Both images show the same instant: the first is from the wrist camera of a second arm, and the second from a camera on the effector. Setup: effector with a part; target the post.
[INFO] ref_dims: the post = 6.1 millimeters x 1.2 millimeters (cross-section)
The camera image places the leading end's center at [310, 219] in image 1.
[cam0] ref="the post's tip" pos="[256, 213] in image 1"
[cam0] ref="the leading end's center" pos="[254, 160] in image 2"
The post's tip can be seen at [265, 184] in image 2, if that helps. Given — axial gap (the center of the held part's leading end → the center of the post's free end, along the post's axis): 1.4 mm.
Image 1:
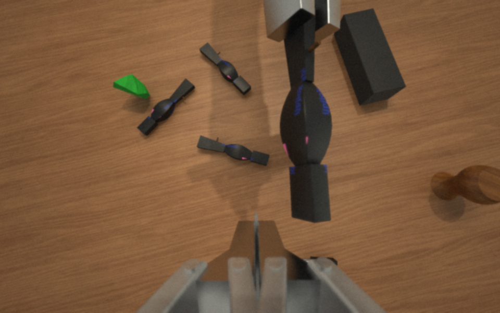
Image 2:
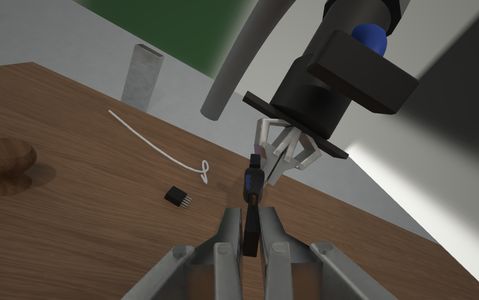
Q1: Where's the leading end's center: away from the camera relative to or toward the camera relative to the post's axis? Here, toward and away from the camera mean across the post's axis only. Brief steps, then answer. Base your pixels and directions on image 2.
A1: Image 2: leading end at [254, 160], post at [265, 184]
Image 1: leading end at [310, 219], post at [256, 213]
Let g be the gap along the axis, d the offset away from image 2's camera, and s the offset to the right in image 2
s ≈ -6.3 mm
In image 2 it looks -22.0 mm out along the axis: 0.47 g + 0.88 d + 0.03 s = -22.0
In image 1 it looks -2.5 mm out along the axis: 0.97 g + 0.19 d - 0.16 s = -2.5
Solving: g = 1.4 mm, d = -25.5 mm
So: Toward
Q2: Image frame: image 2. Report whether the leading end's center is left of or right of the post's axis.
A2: Left
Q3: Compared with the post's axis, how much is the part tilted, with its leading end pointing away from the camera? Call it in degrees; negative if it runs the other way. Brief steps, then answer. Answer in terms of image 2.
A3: If it were straight, the part would be seen about 20° from end-on
It's seen about 25° from end-on
Its back end leans 25 - 20 = 5° away from the camera, so its leading end points toward the camera
So: -5
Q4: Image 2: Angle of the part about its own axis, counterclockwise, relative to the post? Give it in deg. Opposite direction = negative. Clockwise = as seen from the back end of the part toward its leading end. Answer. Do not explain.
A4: 27
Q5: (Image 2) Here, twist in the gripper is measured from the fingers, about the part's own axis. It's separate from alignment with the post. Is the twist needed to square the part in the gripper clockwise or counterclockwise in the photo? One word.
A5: counterclockwise
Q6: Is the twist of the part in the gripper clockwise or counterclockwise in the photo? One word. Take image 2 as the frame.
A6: clockwise
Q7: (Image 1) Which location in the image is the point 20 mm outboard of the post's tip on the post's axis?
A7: [255, 170]
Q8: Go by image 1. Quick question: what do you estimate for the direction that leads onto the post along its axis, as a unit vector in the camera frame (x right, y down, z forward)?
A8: [0.02, 1.00, -0.03]
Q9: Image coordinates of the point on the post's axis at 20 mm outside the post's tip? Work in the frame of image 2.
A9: [267, 196]
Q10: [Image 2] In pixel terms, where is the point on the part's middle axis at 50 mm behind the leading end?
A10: [253, 194]
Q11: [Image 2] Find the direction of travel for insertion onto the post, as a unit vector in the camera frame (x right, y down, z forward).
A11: [0.05, -0.29, 0.95]
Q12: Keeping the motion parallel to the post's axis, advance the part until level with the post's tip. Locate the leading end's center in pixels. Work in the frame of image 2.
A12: [254, 160]
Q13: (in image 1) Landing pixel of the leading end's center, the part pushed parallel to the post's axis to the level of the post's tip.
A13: [310, 222]
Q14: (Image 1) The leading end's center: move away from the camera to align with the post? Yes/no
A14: Yes
